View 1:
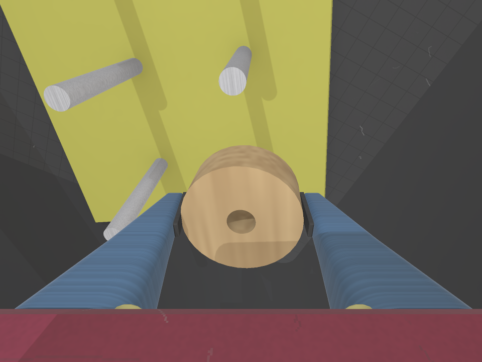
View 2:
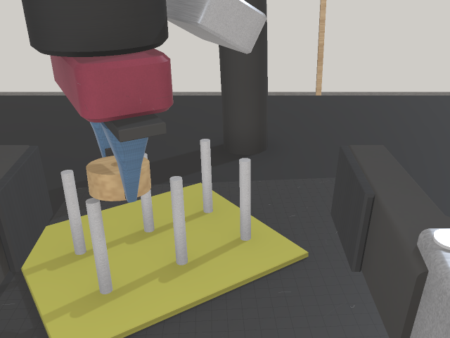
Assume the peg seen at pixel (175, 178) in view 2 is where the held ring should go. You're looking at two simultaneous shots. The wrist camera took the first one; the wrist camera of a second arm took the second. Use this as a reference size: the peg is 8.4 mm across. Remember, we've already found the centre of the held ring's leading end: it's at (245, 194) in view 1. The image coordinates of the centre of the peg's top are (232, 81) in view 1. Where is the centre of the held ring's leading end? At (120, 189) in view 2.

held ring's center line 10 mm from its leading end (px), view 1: (243, 210)
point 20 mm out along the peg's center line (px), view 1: (225, 98)
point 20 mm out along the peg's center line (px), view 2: (173, 150)
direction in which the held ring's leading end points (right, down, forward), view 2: [0.02, 0.94, 0.33]
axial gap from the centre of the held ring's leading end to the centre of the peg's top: 2.7 mm
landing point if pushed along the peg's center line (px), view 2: (121, 193)
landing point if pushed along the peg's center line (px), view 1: (245, 190)
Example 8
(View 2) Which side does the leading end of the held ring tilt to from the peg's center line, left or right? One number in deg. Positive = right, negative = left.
-1
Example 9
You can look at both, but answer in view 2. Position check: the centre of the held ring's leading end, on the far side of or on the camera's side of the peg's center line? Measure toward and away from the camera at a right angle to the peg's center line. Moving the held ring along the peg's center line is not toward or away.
camera's side
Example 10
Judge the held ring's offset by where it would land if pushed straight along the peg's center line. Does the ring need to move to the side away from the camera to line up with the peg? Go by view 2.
Yes
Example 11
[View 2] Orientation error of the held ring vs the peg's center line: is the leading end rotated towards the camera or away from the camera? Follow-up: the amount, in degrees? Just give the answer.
3° towards
